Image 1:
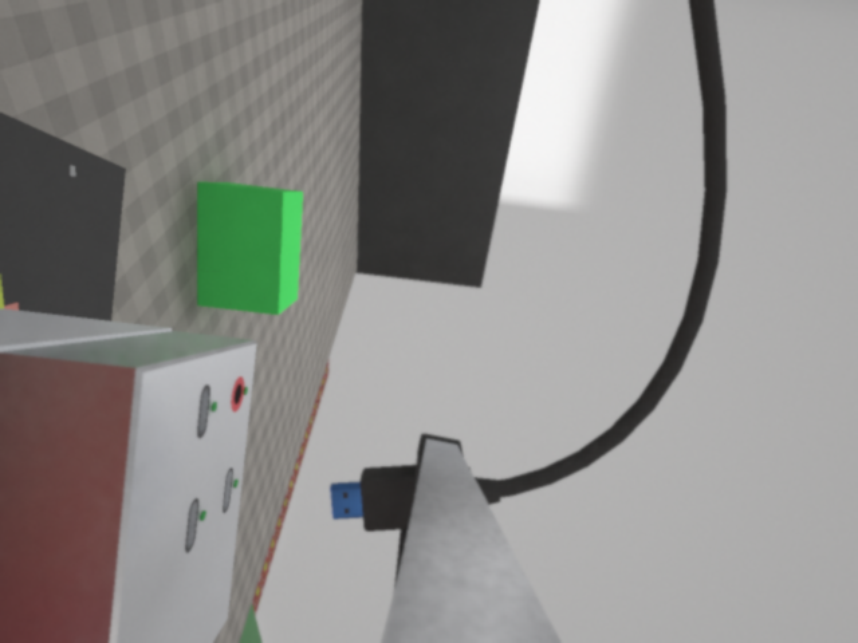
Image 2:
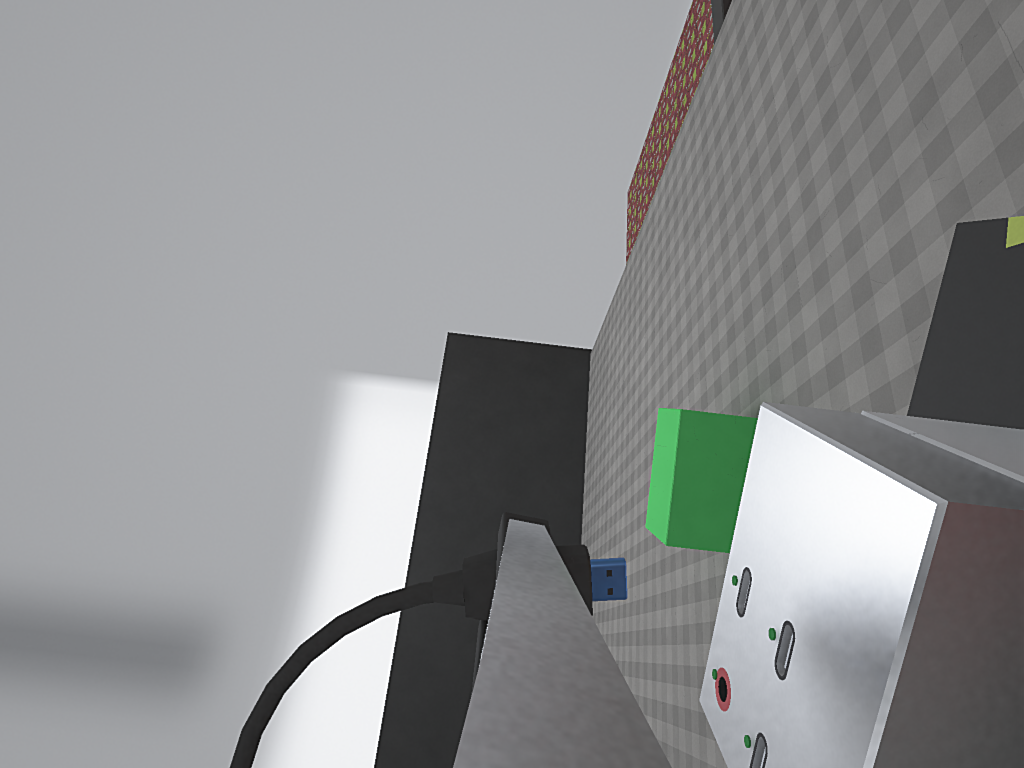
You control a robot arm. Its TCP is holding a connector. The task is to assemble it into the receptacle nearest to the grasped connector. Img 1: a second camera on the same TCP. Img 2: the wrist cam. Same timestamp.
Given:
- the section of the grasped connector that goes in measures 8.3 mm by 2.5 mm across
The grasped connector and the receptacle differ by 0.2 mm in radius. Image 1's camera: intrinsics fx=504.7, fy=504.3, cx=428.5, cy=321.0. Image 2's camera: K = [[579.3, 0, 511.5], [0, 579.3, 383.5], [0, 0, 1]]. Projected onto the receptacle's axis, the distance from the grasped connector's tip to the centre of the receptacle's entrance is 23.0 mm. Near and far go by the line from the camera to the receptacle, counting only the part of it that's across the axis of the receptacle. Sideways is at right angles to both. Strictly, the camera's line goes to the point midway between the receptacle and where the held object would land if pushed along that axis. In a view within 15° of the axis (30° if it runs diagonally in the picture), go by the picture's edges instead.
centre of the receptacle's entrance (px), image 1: (227, 490)
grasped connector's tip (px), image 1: (331, 501)
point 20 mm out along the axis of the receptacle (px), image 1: (318, 500)
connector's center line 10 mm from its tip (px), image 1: (377, 498)
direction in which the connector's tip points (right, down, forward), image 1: [-1.00, 0.06, -0.01]
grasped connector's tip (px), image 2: (625, 578)
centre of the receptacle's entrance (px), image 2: (743, 592)
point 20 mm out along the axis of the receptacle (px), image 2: (641, 580)
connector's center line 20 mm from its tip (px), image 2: (522, 584)
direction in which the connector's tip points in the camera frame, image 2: [1.00, -0.06, -0.01]
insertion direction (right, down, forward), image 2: [0.99, 0.12, 0.01]
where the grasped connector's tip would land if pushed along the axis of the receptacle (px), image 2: (743, 591)
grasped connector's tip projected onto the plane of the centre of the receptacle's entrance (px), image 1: (228, 490)

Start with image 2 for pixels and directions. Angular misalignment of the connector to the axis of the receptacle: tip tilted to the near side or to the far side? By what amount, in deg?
5 degrees to the near side

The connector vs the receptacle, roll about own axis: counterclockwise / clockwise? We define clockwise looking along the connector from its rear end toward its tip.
counterclockwise

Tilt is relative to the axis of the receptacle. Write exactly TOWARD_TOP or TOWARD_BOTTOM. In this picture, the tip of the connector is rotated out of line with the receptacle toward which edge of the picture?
TOWARD_TOP

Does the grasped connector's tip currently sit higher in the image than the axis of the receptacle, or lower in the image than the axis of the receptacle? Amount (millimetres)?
0 mm
